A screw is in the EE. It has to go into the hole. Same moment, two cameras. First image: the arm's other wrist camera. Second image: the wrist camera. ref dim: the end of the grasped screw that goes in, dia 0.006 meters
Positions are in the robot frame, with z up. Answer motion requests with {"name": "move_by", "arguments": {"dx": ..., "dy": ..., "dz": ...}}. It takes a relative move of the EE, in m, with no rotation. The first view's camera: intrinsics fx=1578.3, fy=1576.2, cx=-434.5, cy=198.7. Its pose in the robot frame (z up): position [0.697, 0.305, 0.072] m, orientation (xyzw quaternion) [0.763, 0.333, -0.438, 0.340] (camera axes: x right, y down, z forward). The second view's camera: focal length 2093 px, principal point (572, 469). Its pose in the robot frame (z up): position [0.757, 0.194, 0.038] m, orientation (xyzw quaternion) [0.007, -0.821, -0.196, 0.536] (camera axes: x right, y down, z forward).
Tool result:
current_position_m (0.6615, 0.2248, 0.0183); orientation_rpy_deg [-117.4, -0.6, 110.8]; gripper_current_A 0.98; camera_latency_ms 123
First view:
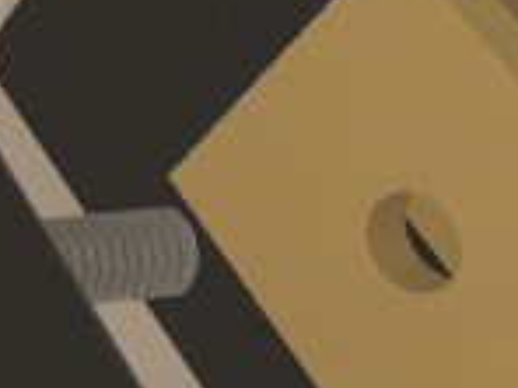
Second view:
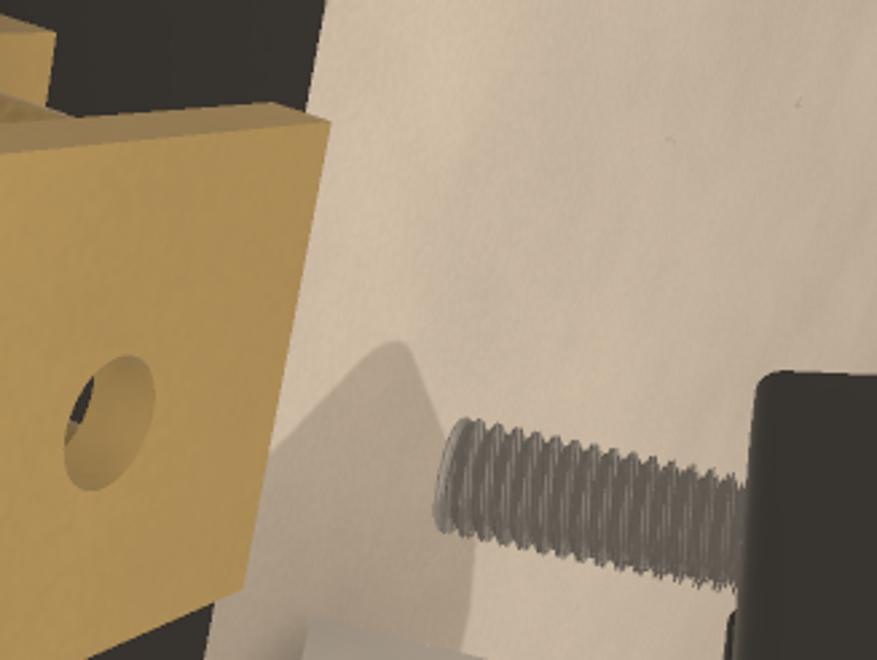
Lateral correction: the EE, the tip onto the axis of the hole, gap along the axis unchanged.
{"name": "move_by", "arguments": {"dx": 0.0052, "dy": 0.0020, "dz": 0.0000}}
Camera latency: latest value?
123 ms
